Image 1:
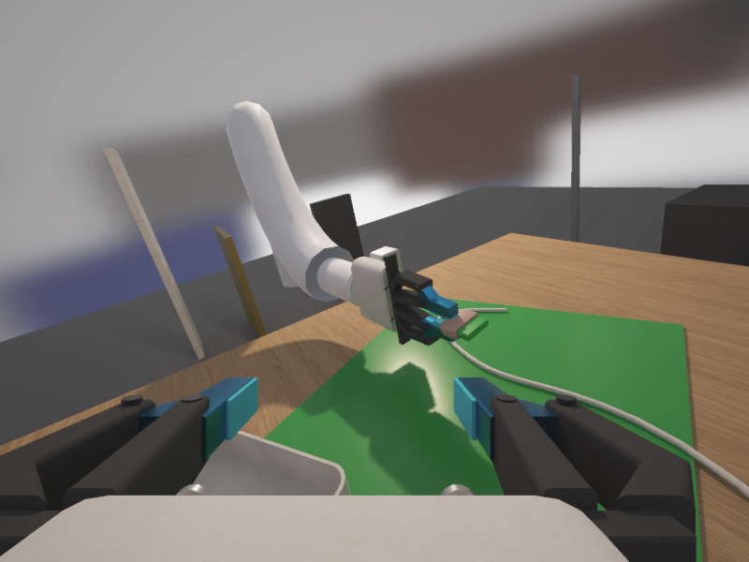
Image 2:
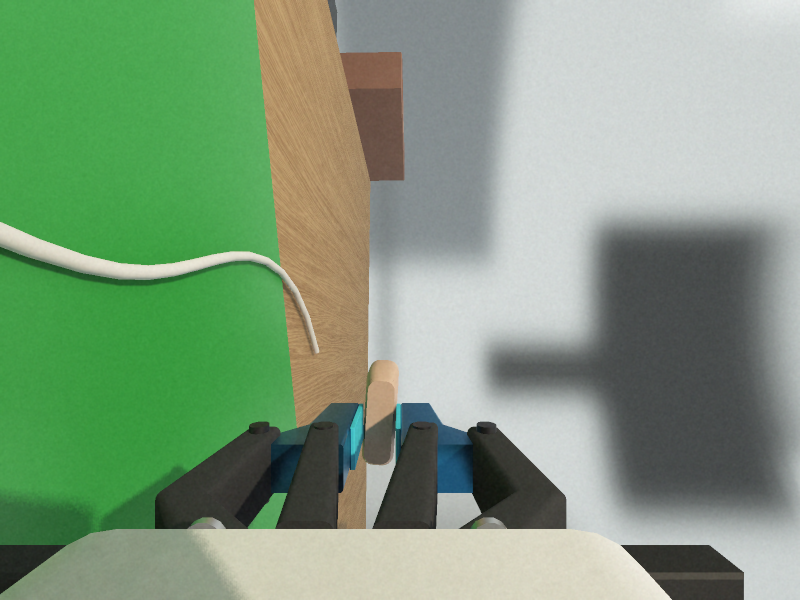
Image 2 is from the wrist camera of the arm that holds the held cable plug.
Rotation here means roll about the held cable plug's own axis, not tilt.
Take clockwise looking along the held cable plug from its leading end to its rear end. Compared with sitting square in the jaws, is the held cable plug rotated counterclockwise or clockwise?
counterclockwise
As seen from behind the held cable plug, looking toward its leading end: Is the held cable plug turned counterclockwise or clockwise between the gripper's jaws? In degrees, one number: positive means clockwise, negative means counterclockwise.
4
